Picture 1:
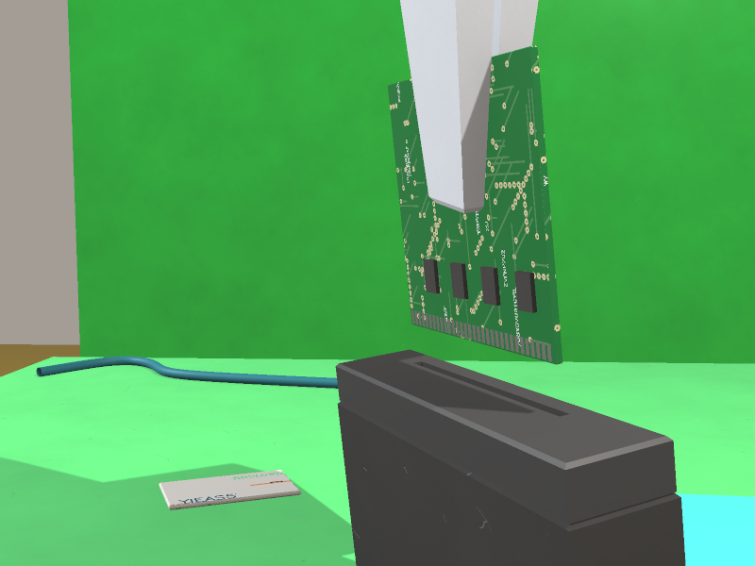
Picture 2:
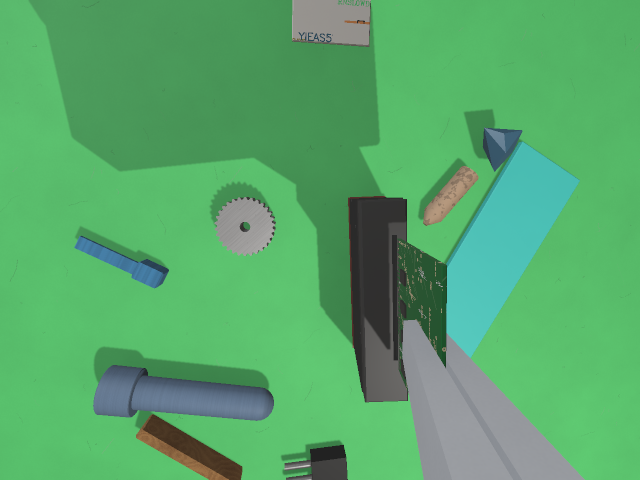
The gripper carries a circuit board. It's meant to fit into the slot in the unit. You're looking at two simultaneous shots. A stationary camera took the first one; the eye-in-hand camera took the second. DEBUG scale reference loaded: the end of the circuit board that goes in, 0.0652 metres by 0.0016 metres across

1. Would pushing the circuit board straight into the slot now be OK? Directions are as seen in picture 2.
Yes. It's lined up and straight, so push it straight in.
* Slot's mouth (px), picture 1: (480, 385)
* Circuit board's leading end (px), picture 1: (477, 341)
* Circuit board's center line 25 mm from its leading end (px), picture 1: (466, 233)
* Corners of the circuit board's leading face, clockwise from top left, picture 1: (413, 325), (419, 324), (559, 362), (552, 364)
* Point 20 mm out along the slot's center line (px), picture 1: (472, 299)
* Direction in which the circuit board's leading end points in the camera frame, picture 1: [0.10, 0.99, 0.13]
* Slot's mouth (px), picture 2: (395, 299)
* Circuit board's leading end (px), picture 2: (399, 305)
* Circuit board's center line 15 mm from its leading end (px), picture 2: (406, 317)
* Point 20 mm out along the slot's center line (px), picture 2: (404, 312)
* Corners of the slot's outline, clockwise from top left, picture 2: (391, 235), (396, 235), (398, 359), (393, 359)
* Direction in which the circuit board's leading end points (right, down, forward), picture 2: [0.01, -0.14, 0.99]
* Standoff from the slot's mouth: 10.3 mm
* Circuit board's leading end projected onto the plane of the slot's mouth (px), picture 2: (395, 299)
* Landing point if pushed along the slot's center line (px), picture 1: (481, 385)
